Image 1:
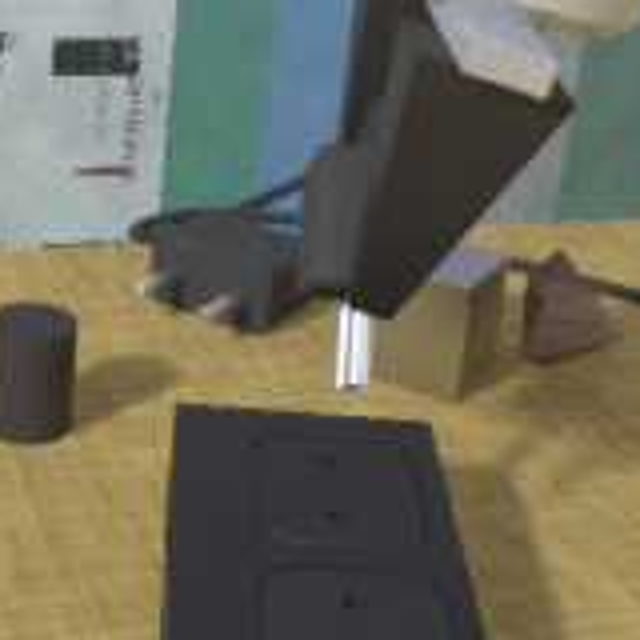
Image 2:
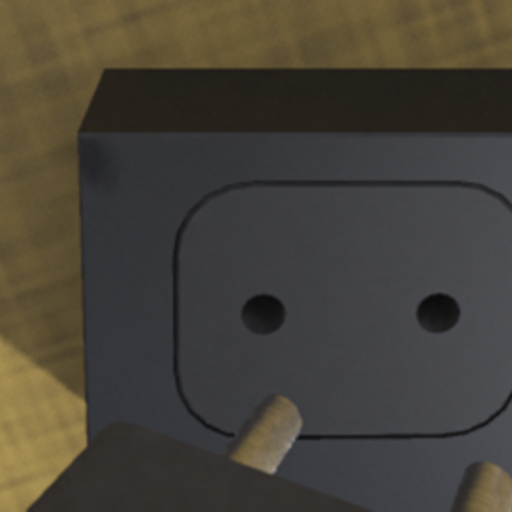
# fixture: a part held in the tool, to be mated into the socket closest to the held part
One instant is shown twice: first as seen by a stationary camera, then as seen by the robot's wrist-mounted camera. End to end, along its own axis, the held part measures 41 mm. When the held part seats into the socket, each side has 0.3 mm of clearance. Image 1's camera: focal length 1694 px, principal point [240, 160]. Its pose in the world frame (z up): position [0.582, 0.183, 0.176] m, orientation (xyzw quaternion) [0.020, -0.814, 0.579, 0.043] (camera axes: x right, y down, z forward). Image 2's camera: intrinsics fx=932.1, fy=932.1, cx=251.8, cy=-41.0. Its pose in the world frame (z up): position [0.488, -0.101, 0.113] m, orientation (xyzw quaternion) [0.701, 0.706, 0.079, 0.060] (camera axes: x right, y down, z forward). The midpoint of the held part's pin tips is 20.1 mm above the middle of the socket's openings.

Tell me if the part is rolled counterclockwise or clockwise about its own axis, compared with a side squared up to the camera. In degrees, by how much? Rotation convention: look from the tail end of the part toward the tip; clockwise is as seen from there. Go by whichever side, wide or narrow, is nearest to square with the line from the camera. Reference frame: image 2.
counterclockwise, 20°
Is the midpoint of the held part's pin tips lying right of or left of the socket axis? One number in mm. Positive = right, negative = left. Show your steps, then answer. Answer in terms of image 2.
Tip at [380, 445], socket at [351, 313]
Gap along the axis ≈ 20.1 mm
Pushed straight in, it lands at [351, 314]
Its miss has a component of 0.2 px left
Scale that way ≈ 9.22 px/mm
Offset = 0.2 / 9.22 = 0.0 mm
Final answer: 0.0
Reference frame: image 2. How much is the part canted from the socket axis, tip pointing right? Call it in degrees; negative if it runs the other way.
27
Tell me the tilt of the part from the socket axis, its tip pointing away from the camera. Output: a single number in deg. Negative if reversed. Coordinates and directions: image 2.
7
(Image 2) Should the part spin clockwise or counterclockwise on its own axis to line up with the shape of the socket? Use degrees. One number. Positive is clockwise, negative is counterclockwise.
0
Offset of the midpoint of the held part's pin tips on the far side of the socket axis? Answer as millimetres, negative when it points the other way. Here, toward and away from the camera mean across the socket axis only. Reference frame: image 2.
0.1
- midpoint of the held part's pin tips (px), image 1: [349, 388]
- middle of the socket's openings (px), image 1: [337, 487]
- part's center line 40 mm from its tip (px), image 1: [363, 166]
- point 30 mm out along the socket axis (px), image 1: [356, 337]
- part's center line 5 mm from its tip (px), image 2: [361, 484]
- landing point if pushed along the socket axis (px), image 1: [336, 487]
